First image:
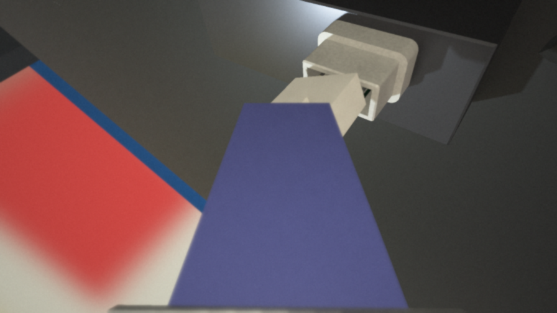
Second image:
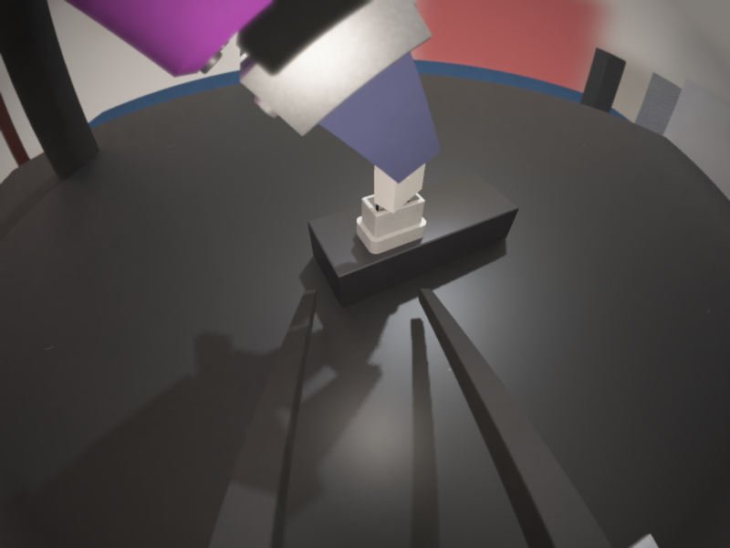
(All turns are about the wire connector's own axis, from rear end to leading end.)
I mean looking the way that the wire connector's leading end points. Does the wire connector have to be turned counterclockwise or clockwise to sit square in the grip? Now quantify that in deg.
clockwise, 29°
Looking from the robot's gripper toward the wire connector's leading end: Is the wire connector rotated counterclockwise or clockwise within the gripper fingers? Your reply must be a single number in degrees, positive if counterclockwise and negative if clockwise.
29
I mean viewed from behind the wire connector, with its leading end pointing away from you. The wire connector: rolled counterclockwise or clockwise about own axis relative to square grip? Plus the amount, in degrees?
counterclockwise, 29°
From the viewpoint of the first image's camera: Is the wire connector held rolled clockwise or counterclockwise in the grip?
counterclockwise
